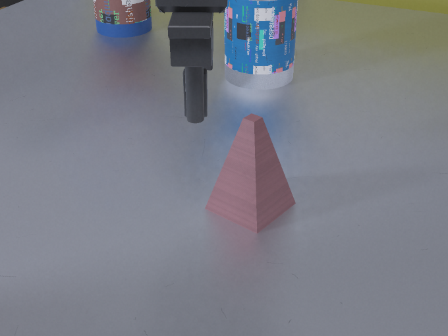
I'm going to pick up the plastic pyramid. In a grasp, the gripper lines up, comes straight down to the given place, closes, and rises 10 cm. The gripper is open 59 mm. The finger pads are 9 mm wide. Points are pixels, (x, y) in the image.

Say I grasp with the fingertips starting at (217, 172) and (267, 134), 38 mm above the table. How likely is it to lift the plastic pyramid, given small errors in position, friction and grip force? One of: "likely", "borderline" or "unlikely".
likely
